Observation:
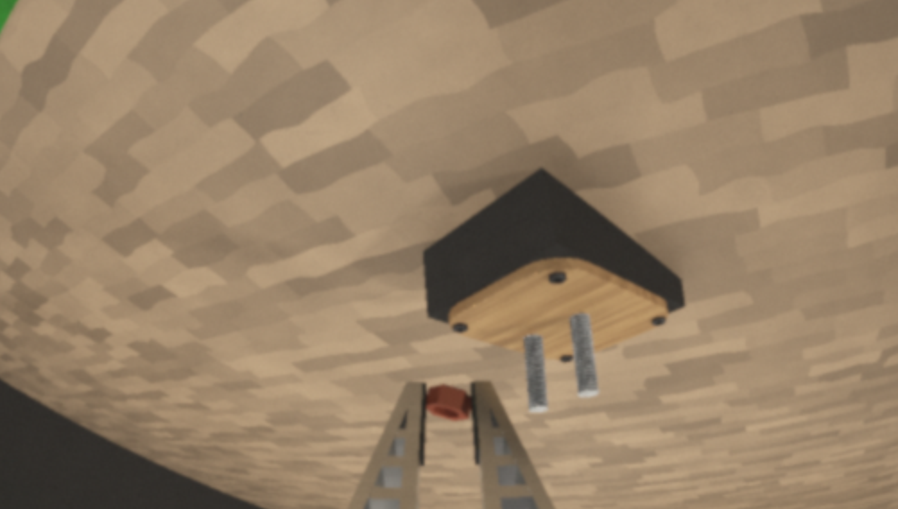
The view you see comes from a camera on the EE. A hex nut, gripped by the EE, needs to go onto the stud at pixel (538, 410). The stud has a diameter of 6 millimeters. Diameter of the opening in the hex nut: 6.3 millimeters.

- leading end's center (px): [451, 393]
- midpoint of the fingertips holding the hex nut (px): [448, 389]
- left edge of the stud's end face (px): [528, 410]
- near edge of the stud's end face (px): [539, 407]
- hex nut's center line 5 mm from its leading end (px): [446, 412]
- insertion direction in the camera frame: [-0.02, -0.87, 0.50]
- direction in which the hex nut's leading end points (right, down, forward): [0.25, -0.80, 0.55]
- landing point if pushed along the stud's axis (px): [451, 386]
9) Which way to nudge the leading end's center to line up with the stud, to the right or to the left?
right
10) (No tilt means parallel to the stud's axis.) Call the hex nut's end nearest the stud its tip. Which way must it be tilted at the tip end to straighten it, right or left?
left
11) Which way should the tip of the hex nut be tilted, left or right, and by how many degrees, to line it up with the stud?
Left, 15 degrees
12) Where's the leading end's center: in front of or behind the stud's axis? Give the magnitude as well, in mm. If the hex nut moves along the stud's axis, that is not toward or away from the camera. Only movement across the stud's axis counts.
28 mm in front
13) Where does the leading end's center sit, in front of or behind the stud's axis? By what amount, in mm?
28 mm in front
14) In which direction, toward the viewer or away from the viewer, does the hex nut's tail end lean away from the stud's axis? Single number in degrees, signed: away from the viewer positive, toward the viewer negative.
-6
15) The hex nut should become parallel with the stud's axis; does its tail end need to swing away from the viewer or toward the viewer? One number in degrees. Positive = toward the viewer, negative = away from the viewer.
-6
